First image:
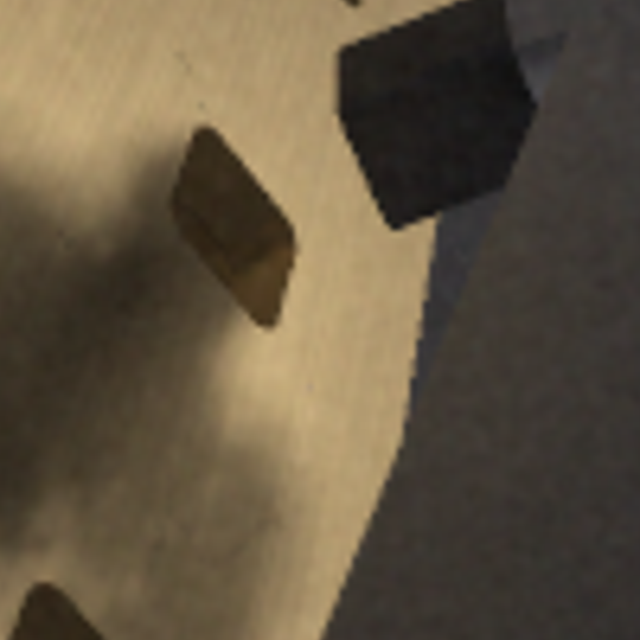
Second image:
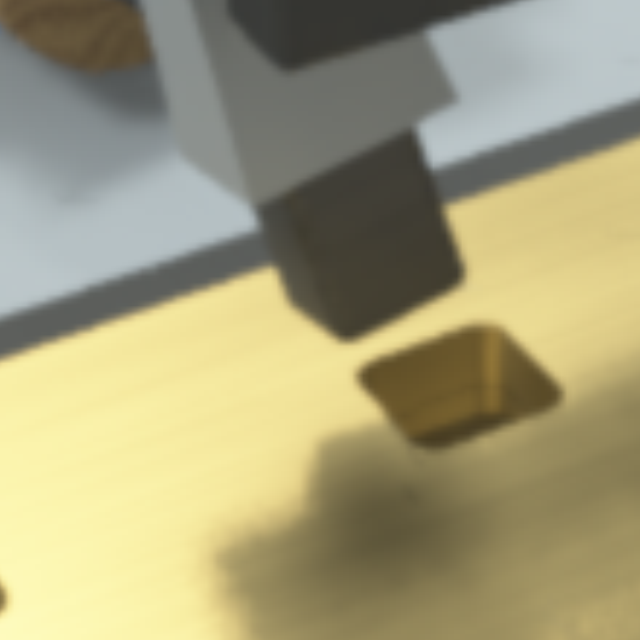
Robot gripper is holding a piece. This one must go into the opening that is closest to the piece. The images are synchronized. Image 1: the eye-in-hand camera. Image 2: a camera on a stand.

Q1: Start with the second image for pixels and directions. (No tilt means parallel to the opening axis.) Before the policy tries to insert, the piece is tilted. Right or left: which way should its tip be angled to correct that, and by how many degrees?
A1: Left, 15 degrees
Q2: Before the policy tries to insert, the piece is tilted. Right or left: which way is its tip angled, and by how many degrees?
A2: Right, 15 degrees
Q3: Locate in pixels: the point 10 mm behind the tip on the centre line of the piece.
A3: (322, 138)
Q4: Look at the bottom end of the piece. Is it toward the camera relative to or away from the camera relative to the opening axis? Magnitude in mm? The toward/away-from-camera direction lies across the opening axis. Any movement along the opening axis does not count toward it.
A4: 0.6 mm toward
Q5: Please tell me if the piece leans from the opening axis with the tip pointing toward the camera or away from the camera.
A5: toward
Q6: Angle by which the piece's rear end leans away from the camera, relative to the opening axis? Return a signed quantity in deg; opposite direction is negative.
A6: 9
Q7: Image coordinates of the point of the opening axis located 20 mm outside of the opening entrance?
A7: (443, 89)
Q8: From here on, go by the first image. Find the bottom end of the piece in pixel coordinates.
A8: (362, 139)
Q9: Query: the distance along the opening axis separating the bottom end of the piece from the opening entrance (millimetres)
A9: 7.2
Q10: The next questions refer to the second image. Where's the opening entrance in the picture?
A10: (459, 385)
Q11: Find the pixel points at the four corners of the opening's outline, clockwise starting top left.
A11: (344, 369), (493, 315), (575, 401), (423, 458)
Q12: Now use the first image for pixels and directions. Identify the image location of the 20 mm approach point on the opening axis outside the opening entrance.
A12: (530, 50)
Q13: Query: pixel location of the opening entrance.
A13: (235, 224)
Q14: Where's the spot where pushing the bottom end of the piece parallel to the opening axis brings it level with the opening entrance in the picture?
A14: (262, 198)
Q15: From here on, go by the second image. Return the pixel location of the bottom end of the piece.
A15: (379, 293)
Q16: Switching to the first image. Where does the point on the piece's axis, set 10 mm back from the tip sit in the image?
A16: (526, 74)
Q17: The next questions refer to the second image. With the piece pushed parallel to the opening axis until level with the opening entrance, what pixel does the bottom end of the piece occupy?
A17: (385, 396)
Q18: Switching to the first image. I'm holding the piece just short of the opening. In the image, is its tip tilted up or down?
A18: Up
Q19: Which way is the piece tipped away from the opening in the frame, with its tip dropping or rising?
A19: rising
